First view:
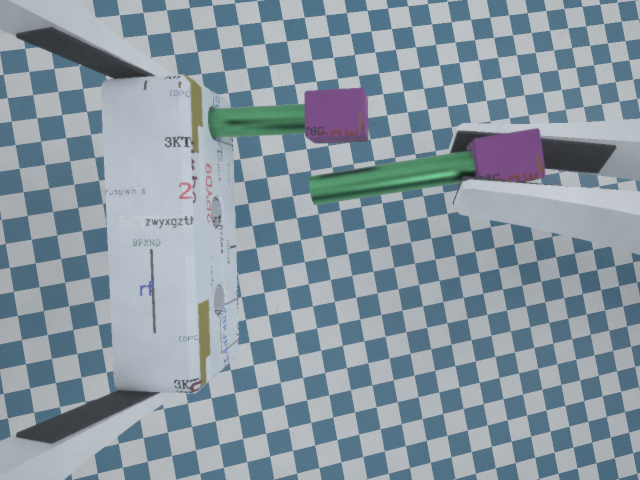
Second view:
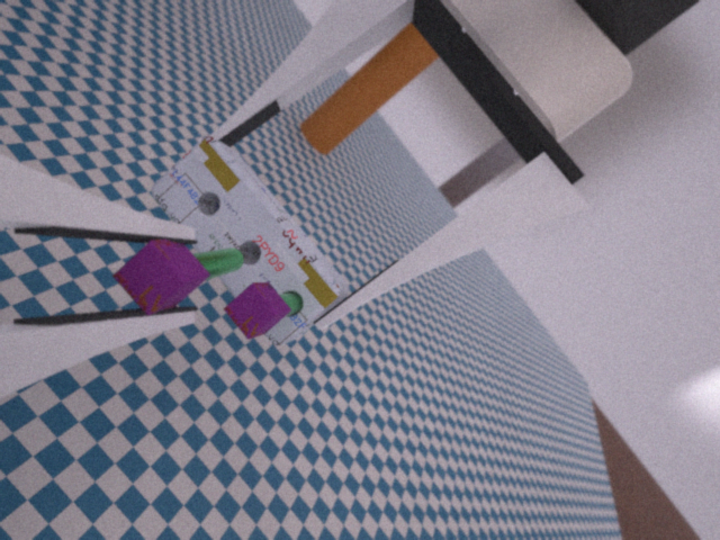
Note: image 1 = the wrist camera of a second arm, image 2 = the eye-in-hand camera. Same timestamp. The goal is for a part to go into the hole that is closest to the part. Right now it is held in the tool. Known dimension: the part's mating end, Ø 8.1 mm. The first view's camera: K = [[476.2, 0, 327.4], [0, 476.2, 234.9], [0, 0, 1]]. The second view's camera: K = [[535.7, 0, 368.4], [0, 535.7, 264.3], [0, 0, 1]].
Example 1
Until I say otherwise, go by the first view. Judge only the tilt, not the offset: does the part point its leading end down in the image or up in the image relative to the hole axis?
down
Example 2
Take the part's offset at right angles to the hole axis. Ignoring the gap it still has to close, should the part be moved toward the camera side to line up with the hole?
No
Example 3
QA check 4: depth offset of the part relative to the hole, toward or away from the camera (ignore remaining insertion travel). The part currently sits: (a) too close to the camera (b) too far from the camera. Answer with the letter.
a
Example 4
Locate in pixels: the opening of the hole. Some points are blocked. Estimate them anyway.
(218, 212)
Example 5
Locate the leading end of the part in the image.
(312, 190)
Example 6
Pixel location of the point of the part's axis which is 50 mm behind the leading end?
(499, 161)
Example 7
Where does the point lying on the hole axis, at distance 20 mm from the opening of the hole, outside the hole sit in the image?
(285, 211)
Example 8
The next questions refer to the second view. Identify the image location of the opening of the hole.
(248, 253)
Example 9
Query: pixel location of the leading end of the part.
(231, 259)
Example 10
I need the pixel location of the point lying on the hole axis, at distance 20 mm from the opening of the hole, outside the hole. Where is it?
(228, 250)
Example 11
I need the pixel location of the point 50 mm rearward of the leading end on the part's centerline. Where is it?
(166, 275)
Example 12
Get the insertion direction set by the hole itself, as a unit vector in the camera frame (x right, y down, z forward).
[0.14, 0.02, 0.99]
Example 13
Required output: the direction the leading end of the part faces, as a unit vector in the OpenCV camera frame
[0.06, -0.08, 1.00]
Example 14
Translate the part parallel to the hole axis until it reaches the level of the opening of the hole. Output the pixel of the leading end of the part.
(260, 261)
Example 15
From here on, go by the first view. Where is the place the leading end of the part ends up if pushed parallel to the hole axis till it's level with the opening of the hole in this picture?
(215, 193)
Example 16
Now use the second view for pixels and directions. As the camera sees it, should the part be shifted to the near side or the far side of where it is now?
the far side
